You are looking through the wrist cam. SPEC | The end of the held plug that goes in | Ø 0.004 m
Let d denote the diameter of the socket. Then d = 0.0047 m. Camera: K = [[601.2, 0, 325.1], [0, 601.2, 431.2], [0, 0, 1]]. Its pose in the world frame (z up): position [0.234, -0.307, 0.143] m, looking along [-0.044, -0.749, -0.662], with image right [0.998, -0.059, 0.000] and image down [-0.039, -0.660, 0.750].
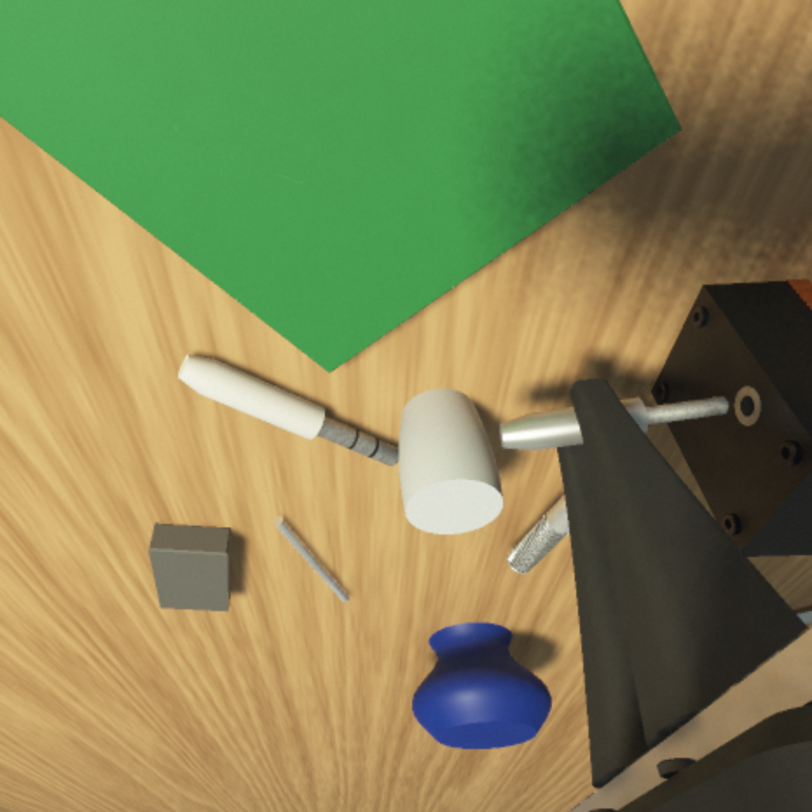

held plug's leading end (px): (726, 404)
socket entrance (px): (747, 406)
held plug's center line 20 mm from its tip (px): (631, 417)
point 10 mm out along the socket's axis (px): (700, 407)
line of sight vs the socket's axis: 57.4 degrees
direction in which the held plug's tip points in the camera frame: [0.97, -0.14, -0.18]
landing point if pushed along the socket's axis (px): (739, 404)

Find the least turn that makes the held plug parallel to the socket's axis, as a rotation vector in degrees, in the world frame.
[0, 1, -10]

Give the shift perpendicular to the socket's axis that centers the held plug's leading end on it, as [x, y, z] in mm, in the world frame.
[0.0, 1.7, 2.2]

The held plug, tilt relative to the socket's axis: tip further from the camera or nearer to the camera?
nearer

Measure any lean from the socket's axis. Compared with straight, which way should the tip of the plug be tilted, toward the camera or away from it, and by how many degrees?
Away from the camera, 7.7°

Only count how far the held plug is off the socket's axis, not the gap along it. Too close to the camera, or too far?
Too far.

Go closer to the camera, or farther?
Closer.

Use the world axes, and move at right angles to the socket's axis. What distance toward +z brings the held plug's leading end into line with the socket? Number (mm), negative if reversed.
2

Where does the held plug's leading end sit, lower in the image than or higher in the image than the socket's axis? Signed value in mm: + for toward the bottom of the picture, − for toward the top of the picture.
0

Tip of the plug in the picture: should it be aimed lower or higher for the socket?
lower

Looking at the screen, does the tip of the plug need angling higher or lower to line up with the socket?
Lower
